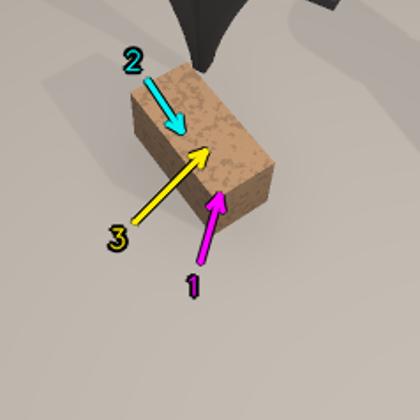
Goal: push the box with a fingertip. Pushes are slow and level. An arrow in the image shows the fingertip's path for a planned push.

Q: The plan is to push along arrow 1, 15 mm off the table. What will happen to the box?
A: It slides, and turns counterclockwise by about 10° (seen from above).
